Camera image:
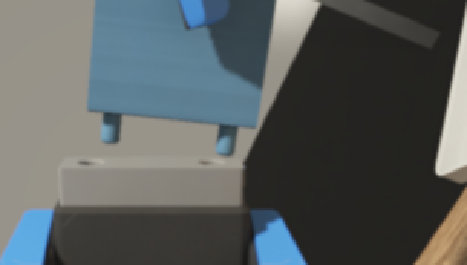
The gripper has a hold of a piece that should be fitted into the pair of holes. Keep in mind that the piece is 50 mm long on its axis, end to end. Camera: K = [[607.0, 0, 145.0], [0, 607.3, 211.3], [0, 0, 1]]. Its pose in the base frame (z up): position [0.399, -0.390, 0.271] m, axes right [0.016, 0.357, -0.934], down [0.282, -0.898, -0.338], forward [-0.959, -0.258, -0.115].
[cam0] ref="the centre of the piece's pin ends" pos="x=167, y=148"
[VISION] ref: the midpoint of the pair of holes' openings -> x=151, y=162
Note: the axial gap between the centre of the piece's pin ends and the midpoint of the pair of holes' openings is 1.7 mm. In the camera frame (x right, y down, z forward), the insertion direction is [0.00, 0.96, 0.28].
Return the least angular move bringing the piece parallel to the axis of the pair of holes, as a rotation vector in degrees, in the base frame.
[6, 0, 0]
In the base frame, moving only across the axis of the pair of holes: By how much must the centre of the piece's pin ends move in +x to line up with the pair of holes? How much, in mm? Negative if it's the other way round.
6.7
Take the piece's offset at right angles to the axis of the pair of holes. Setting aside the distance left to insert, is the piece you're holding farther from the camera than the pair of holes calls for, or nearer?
Farther
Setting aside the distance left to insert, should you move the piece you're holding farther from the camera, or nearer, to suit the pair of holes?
Nearer
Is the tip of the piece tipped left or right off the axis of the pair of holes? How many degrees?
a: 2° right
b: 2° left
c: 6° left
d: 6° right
c
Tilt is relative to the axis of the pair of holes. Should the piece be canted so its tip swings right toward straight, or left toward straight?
Right
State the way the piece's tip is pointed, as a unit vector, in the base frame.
[-0.01, -0.97, -0.26]
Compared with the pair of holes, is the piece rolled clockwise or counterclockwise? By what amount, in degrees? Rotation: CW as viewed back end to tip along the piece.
1° counterclockwise
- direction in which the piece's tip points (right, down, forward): [-0.10, 0.95, 0.29]
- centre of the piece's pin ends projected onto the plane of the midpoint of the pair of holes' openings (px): x=167, y=156
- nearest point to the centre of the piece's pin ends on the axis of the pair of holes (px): x=151, y=154
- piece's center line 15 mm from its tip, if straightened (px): x=168, y=80
